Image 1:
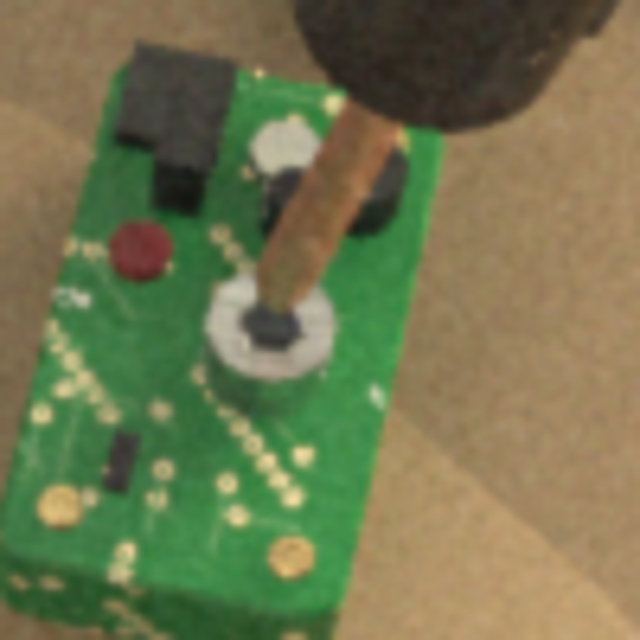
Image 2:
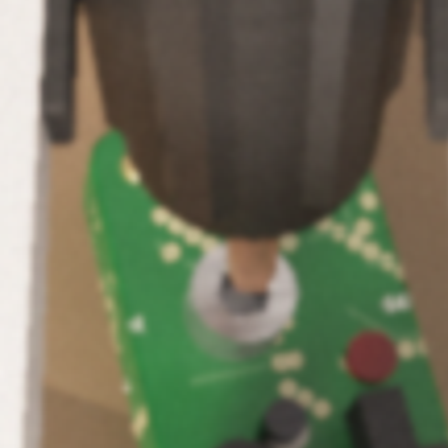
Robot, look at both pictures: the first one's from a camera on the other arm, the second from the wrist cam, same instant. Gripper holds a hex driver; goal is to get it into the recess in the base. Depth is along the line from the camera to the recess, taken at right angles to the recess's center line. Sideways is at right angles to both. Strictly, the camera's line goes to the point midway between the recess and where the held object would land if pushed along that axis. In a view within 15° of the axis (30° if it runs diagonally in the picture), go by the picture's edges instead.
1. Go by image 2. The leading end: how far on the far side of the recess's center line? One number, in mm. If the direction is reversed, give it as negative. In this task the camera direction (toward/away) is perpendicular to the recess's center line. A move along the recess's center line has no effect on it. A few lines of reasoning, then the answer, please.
Image 2: leading end at (252, 272), recess at (244, 290)
Image 1: leading end at (279, 288), recess at (271, 324)
Let g be the gap along the axis, d the offset away from image 2's camera, and s the offset to the right in image 2
s ≈ 0.0 mm
In image 2 it looks 2.1 mm out along the axis: 0.35 g + 0.94 d = 2.1
In image 1 it looks 3.2 mm out along the axis: 0.52 g - 0.67 d + 0.54 s = 3.2
Solving: g = 6.1 mm, d = 0.0 mm
=> 0.0
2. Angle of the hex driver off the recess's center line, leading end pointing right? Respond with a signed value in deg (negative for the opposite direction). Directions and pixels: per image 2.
7
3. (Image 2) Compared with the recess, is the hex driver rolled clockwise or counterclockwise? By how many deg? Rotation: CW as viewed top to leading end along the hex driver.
14° clockwise
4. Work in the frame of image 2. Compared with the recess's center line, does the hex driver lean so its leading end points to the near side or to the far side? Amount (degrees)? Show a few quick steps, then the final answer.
Leading end at (252, 272)
50 mm back along its center line: (251, 93)
If it were straight, that would be at (344, 73)
The difference has a component of 53.2 px to the near side
At about 10.83 px/mm, that's 53.2 / 10.83 = 4.9 mm
Its top leans asin(4.9 / 50) = 6° that way, so its leading end points to the far side
=> 6° to the far side
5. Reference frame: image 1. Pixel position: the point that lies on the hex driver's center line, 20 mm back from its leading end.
(342, 171)
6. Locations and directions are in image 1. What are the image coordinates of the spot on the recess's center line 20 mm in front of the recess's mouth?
(296, 202)
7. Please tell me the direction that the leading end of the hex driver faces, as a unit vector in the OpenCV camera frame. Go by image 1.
[-0.15, 0.34, 0.93]
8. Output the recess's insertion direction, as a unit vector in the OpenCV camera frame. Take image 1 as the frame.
[0.01, 0.37, 0.93]
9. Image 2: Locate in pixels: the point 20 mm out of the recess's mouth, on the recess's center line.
(274, 225)
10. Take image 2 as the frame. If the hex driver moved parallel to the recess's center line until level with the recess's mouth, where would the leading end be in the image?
(244, 290)
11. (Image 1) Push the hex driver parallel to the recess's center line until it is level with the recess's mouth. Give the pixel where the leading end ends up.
(271, 323)
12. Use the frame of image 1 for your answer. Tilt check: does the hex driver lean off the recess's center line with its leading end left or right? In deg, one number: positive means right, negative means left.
-9
